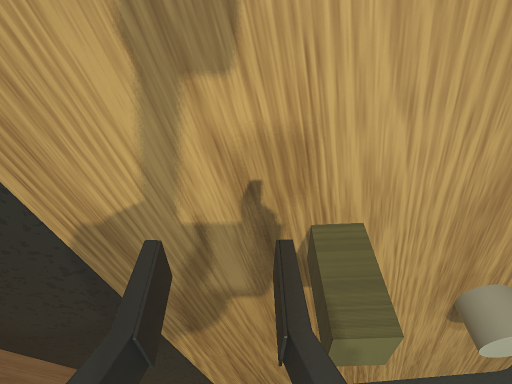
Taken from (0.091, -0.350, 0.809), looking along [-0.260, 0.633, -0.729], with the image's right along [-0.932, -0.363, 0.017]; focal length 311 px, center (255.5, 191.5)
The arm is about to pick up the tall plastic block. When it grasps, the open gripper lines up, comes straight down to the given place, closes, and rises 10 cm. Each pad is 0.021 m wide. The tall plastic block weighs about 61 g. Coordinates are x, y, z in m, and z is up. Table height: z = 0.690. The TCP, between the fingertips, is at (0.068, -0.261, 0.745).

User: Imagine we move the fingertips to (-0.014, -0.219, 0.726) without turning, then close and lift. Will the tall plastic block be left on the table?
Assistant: No.

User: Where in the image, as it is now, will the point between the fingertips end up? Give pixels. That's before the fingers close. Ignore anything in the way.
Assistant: (345, 301)

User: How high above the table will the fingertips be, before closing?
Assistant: 0.036 m

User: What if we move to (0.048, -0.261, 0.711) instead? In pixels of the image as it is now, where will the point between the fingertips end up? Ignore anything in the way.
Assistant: (269, 203)

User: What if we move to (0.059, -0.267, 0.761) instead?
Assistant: (249, 296)

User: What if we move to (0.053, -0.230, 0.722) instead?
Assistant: (235, 260)

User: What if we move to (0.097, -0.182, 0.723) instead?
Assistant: (127, 294)

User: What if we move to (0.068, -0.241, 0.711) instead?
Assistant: (213, 221)

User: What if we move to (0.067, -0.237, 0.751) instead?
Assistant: (205, 305)
